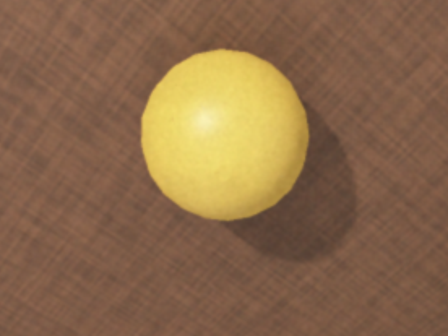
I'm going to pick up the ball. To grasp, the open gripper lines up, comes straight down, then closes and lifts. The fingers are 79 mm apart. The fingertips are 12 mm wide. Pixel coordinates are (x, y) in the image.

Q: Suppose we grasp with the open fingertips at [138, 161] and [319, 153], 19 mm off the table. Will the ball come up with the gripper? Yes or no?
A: Yes
